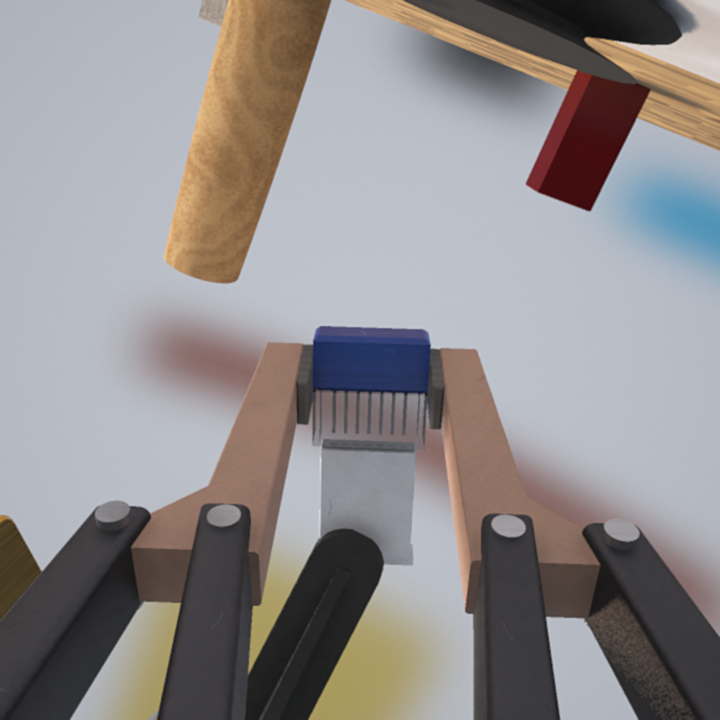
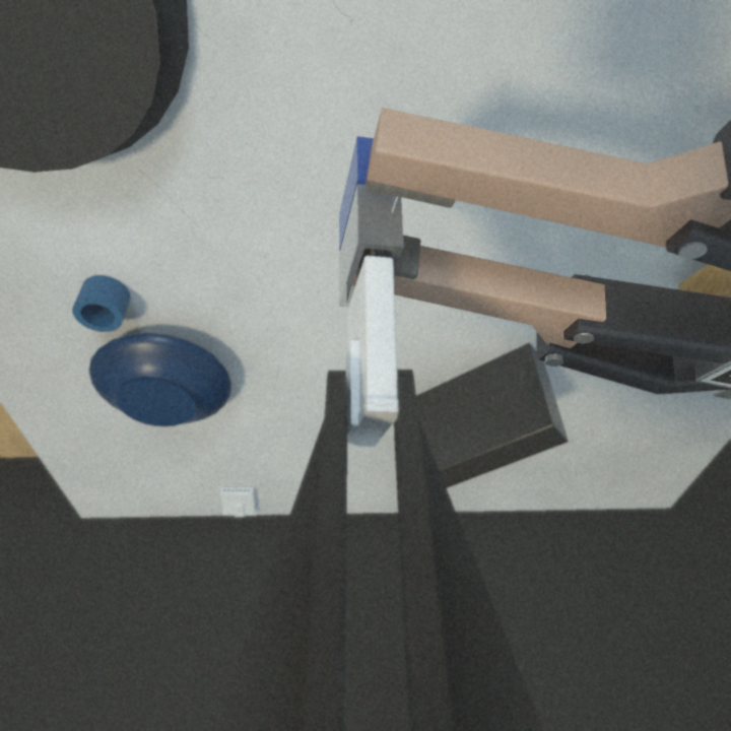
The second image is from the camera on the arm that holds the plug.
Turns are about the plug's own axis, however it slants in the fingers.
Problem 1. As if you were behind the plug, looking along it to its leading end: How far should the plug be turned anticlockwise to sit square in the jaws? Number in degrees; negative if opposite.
11
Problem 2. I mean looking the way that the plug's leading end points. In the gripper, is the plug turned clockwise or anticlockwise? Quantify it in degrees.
Clockwise, 11°
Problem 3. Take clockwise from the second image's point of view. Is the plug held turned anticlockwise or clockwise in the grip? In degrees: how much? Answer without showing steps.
Clockwise, 11°
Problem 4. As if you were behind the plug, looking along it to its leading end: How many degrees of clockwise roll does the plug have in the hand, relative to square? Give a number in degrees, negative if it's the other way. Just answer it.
11
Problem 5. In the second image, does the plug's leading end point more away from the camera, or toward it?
Away
